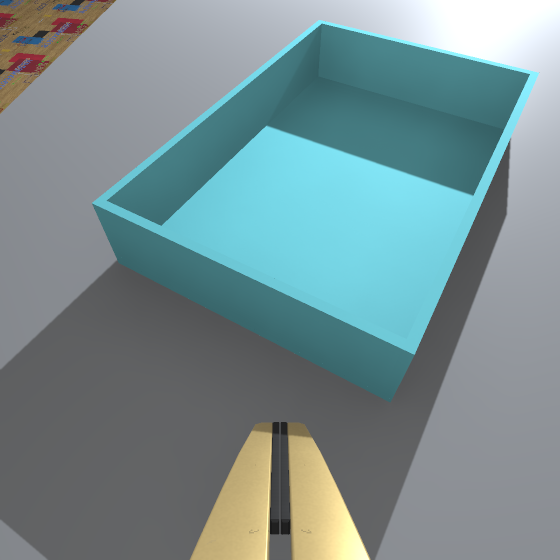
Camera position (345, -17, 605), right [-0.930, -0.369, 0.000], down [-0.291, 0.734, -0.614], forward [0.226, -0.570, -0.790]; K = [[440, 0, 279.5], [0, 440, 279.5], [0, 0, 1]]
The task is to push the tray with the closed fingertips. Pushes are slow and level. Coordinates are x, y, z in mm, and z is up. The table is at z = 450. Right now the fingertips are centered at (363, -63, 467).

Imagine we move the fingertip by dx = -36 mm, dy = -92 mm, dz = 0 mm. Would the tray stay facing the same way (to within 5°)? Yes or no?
No

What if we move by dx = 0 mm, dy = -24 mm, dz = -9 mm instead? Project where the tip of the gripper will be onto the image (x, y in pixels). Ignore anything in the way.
(304, 374)

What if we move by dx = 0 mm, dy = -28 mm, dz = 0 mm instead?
(309, 354)
